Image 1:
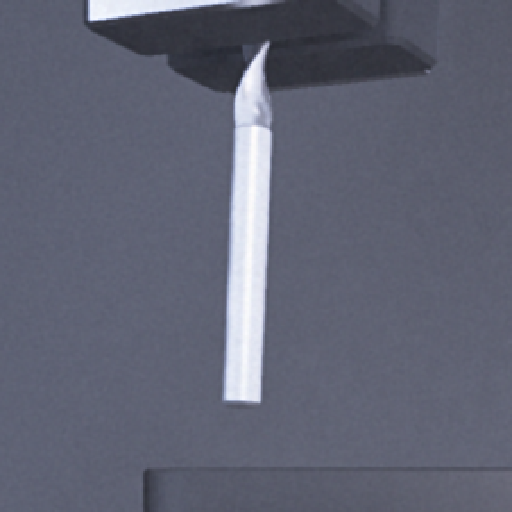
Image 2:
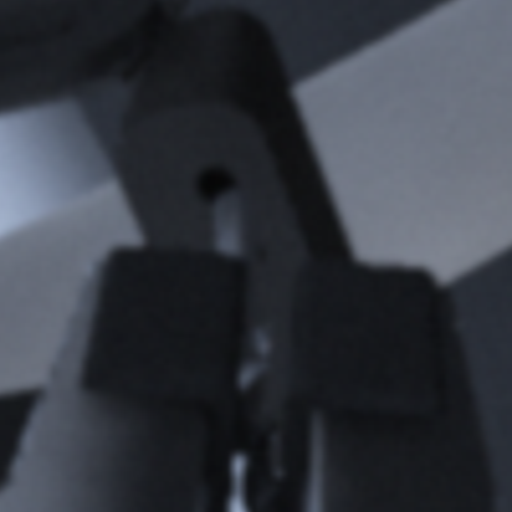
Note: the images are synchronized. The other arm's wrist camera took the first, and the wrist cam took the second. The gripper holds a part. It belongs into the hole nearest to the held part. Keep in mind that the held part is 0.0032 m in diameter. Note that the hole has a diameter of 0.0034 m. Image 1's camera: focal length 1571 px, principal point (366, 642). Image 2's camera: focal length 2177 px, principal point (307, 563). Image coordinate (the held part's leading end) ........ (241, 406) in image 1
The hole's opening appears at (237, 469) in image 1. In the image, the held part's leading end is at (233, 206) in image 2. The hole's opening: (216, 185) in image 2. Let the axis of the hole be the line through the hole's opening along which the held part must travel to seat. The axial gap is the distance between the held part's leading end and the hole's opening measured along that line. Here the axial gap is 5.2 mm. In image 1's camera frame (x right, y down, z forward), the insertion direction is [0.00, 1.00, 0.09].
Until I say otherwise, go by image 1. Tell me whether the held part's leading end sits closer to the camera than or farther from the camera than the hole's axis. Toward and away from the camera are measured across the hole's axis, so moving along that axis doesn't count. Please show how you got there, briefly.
Image 1: leading end at (241, 406), hole at (237, 469)
Image 2: leading end at (233, 206), hole at (216, 185)
Let g be the gap along the axis, d the offset away from image 1's camera, and s the offset to the right in image 1
s ≈ 0.3 mm
In image 1 it looks 5.2 mm out along the axis: 1.0 g - 0.02 d = 5.2
In image 2 it looks 1.6 mm across the axis (right is positive): 0.85 d + 0.53 s = 1.6
Solving: g = 5.2 mm, d = 1.7 mm
Answer: Farther

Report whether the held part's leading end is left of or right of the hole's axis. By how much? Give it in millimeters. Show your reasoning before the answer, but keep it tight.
Leading end at (241, 406), hole at (237, 469)
Gap along the axis ≈ 5.2 mm
Pushed straight in, it lands at (241, 470)
Its miss has a component of 3.8 px right
Scale that way ≈ 12.24 px/mm
Offset = 3.8 / 12.24 = 0.3 mm
Answer: 0.3 mm right

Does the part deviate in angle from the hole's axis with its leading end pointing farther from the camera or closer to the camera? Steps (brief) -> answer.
Leading end at (241, 406)
20 mm back along its center line: (251, 163)
If it were straight, that would be at (239, 158)
The difference has a component of 3.9 px farther from the camera
At about 2.65 px/mm, that's 3.9 / 2.65 = 1.5 mm
Its tail end leans asin(1.5 / 20) = 4° that way, so its leading end points closer to the camera
Answer: Closer

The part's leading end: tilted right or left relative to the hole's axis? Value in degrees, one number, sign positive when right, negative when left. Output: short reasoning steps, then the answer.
Leading end at (241, 406)
20 mm back along its center line: (251, 163)
If it were straight, that would be at (239, 158)
The difference has a component of 11.7 px right
At about 12.3 px/mm, that's 11.7 / 12.3 = 1.0 mm
Its tail end leans asin(1.0 / 20) = 3° that way, so its leading end points left
Answer: -3

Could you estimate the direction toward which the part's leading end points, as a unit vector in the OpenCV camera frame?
[-0.04, 1.00, 0.01]

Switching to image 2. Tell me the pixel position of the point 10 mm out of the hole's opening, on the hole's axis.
(209, 236)

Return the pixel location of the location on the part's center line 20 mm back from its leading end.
(245, 323)

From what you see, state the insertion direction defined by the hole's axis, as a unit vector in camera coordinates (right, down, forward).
[0.02, -0.55, 0.83]

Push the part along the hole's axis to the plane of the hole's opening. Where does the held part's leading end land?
(236, 180)

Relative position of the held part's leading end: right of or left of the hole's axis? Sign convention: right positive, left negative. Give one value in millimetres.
+1.6

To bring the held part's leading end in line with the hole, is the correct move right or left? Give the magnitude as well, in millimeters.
1.6 mm left
